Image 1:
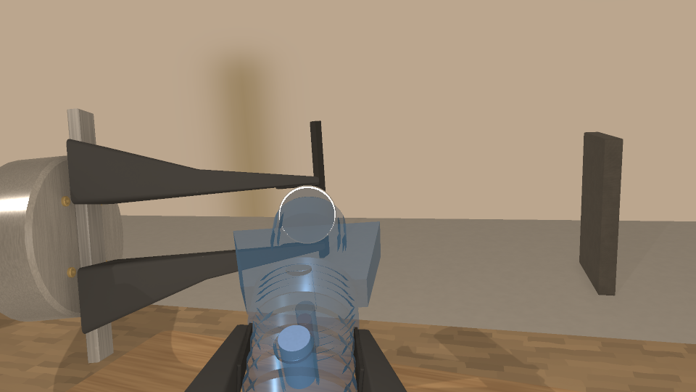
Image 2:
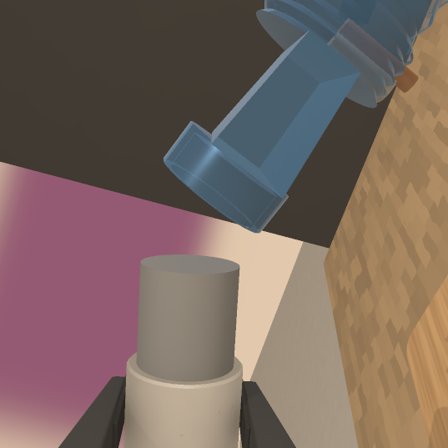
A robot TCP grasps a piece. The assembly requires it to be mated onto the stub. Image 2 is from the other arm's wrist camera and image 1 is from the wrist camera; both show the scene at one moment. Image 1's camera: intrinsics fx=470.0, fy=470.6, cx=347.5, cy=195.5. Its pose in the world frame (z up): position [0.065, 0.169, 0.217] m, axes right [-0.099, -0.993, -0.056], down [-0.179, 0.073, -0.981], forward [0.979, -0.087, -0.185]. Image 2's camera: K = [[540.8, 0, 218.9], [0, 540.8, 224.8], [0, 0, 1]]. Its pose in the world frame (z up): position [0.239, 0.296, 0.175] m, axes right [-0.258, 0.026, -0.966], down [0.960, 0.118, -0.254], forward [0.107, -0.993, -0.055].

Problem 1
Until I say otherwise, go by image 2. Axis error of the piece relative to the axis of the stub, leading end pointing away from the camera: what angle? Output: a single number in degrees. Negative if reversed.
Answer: 6
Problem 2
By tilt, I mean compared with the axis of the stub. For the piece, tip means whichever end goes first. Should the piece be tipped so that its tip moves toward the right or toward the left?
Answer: Its tip should move toward the right.
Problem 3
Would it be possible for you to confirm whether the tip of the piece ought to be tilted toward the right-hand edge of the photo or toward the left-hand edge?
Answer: It ought to be tilted toward the right-hand edge.
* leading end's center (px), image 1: [309, 226]
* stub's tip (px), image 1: [307, 215]
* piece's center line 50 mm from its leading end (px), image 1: [303, 324]
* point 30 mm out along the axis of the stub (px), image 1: [307, 216]
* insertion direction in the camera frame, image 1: [-0.09, 0.02, 1.00]
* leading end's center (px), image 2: [211, 195]
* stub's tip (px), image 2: [190, 263]
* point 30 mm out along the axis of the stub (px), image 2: [196, 135]
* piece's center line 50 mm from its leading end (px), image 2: [349, 17]
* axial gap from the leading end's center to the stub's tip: 16 mm
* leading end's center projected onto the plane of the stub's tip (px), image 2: [208, 263]
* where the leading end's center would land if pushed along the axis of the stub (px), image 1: [309, 224]
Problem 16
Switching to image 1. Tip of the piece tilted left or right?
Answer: Right
